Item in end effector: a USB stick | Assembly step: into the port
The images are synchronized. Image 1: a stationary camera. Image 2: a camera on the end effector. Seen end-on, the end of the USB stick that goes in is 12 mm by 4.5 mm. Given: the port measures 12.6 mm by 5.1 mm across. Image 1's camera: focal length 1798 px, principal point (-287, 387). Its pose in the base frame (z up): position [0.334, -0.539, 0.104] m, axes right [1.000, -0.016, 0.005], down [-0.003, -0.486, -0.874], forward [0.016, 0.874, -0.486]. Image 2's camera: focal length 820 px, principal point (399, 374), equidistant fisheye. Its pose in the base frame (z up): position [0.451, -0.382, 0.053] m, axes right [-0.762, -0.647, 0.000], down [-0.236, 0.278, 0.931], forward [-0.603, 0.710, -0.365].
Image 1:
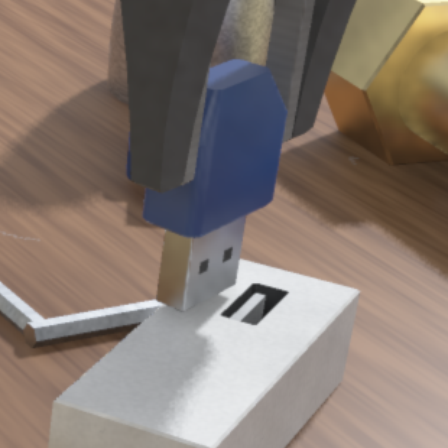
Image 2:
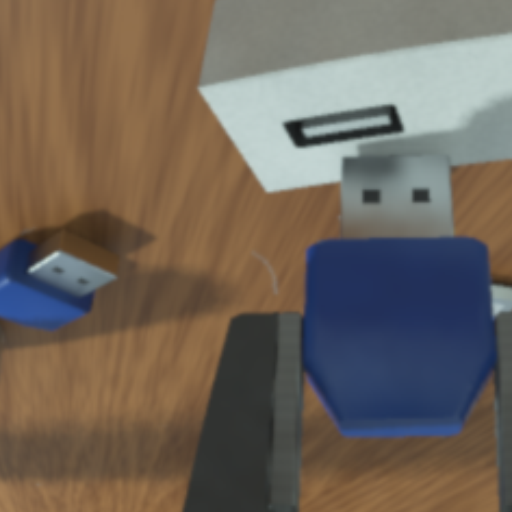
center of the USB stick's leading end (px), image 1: (195, 293)
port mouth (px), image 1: (255, 303)
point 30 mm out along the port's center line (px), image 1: (291, 89)
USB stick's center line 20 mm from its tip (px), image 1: (215, 154)
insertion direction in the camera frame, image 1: [-0.01, 0.87, 0.49]
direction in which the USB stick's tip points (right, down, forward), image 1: [0.01, 0.87, 0.50]
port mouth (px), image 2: (343, 126)
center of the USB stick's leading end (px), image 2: (395, 165)
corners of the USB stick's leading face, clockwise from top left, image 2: (341, 154), (449, 153), (447, 176), (343, 178)
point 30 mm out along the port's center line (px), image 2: (333, 389)
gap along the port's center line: 1.2 mm
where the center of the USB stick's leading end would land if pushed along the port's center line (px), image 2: (395, 157)
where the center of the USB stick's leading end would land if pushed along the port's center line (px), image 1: (194, 301)
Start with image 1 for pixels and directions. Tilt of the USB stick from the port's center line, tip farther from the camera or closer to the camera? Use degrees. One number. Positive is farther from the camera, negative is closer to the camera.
1
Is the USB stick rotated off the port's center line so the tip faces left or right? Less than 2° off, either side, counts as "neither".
neither
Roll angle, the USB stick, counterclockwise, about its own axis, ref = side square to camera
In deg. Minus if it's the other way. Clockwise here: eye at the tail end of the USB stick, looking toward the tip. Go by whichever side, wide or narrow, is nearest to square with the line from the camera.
-32
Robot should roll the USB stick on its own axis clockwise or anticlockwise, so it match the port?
anticlockwise
